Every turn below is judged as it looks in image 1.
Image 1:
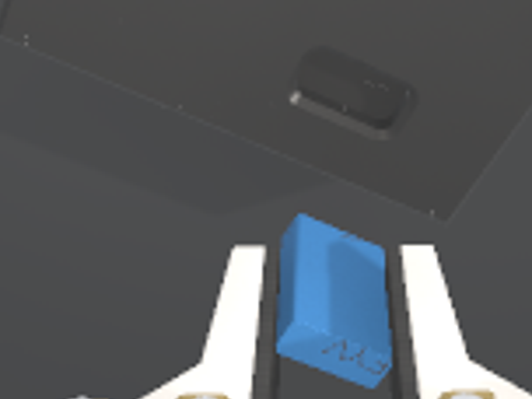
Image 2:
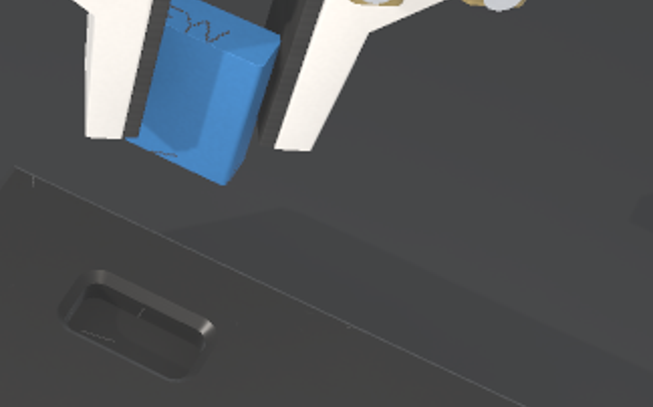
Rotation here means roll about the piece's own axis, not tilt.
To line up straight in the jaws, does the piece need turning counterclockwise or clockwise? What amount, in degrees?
29.0 degrees counterclockwise
